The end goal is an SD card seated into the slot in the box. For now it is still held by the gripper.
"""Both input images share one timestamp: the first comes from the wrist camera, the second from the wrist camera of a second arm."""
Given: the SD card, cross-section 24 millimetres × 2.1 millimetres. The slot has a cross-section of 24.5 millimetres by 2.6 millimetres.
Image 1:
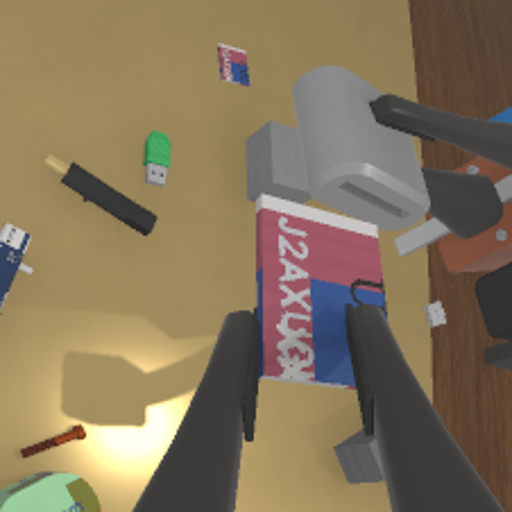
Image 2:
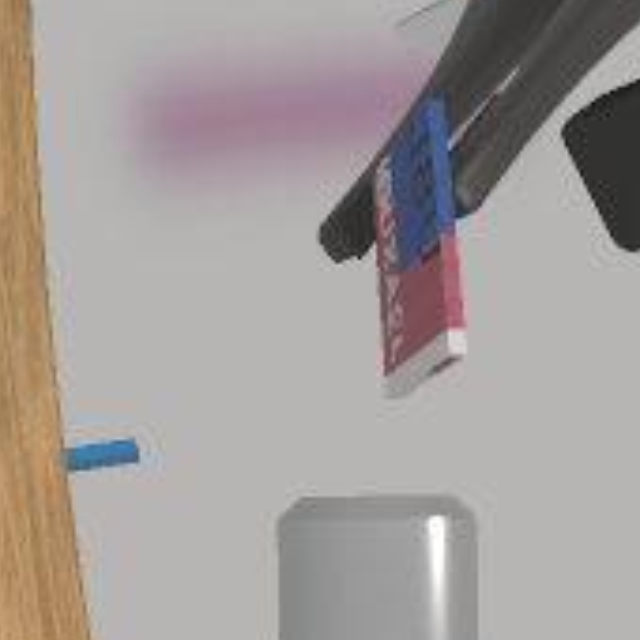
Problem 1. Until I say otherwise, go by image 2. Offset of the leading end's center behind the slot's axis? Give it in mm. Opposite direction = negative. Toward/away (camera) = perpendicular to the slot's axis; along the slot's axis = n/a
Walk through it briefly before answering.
Image 2: leading end at (423, 379), slot at (389, 499)
Image 1: leading end at (318, 212), slot at (376, 201)
Let g be the gap along the axis, d the offset away from image 2's camera, and s the offset to the right in image 2
s ≈ 3.8 mm
In image 2 it looks 14.5 mm out along the axis: 1.0 g - 0.02 d = 14.5
In image 1 it looks -10.5 mm across the axis (right is positive): -0.49 d + 0.87 s = -10.5
Solving: g = 15.1 mm, d = 28.2 mm
Answer: 28.2
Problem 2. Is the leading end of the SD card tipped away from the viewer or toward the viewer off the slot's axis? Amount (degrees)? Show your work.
Leading end at (423, 379)
30 mm back along its center line: (405, 154)
If it were straight, that would be at (417, 146)
The difference has a component of 6.4 px away from the viewer
At about 2.68 px/mm, that's 6.4 / 2.68 = 2.4 mm
Its rear end leans asin(2.4 / 30) = 5° that way, so its leading end points toward the viewer
Answer: 5° toward
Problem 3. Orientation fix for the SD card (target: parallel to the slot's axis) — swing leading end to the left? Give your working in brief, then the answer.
Leading end at (423, 379)
30 mm back along its center line: (405, 154)
If it were straight, that would be at (417, 146)
The difference has a component of 12.3 px to the left
At about 7.8 px/mm, that's 12.3 / 7.8 = 1.6 mm
Its rear end leans asin(1.6 / 30) = 3° that way, so its leading end points to the right
Answer: yes
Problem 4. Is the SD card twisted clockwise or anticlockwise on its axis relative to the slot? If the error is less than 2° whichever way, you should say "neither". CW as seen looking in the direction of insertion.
anticlockwise
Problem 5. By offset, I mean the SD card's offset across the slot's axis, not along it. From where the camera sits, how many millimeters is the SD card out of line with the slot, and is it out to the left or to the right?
3.8 mm, to the right
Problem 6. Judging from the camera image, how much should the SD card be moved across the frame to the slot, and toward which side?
3.8 mm toward the left
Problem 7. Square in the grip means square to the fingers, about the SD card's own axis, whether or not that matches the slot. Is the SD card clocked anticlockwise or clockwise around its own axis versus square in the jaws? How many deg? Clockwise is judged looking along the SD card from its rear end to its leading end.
31° clockwise
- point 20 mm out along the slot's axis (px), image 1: (394, 280)
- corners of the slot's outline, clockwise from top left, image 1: (337, 186), (347, 181), (411, 214), (402, 219)
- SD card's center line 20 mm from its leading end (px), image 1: (325, 315)
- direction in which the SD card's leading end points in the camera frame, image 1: [-0.04, -0.81, 0.58]
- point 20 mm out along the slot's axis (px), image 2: (385, 288)
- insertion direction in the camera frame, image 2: [0.02, 1.00, -0.06]
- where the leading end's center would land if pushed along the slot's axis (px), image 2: (425, 502)
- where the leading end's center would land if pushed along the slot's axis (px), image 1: (307, 145)
